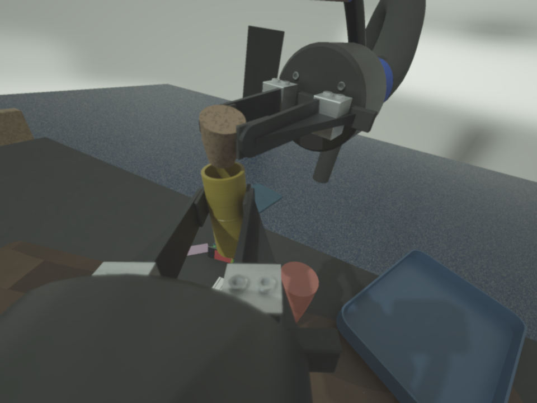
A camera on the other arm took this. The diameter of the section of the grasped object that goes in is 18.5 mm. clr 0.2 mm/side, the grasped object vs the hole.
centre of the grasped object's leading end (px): (221,158)
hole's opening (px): (223,169)
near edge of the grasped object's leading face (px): (222,168)
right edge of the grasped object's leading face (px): (235,158)
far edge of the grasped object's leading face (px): (221,148)
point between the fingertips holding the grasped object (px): (219,135)
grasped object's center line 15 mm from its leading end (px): (222,135)
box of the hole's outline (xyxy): [204, 161, 241, 178]
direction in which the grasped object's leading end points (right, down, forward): [-0.19, 0.55, 0.81]
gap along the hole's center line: 4.7 mm
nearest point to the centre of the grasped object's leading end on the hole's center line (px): (221,161)
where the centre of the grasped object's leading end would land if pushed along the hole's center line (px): (223,166)
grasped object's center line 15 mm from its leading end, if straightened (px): (217,129)
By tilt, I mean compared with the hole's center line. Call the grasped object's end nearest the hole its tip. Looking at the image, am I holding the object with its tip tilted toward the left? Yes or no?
Yes
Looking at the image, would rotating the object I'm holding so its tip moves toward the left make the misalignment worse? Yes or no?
Yes
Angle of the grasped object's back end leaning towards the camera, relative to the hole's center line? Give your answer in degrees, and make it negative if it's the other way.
22
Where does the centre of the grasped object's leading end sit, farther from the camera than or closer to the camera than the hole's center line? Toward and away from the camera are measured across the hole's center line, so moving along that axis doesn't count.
farther
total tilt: 23 degrees
